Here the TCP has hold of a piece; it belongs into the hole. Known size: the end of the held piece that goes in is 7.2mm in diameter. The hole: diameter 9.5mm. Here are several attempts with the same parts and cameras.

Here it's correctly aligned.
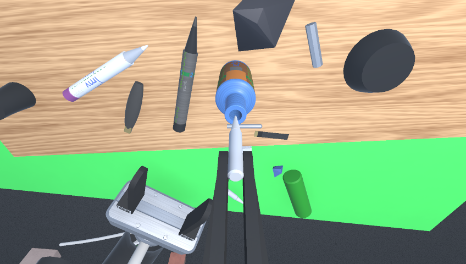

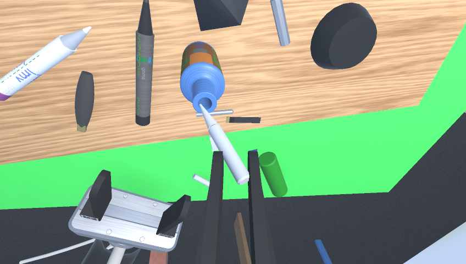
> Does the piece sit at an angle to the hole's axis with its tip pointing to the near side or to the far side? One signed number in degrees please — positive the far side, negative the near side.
-14

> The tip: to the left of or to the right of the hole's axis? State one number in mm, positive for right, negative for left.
-3.1
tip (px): (200, 104)
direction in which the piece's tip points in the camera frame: [-0.46, -0.72, 0.52]

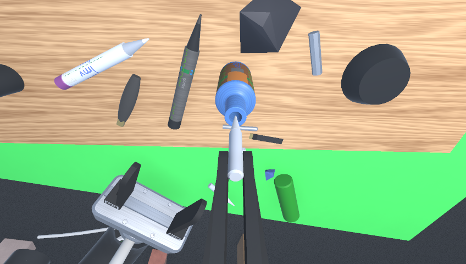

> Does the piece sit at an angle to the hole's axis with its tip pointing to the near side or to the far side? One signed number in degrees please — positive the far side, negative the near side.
0

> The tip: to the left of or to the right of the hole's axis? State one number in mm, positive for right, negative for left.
0.0
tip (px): (235, 116)
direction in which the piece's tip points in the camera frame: [0.00, -0.56, 0.83]

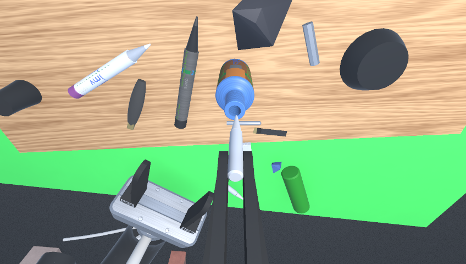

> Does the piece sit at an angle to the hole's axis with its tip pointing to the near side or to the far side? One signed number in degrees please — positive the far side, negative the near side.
0

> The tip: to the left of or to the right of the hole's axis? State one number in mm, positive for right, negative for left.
1.3
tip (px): (236, 116)
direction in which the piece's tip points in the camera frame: [0.01, -0.57, 0.82]
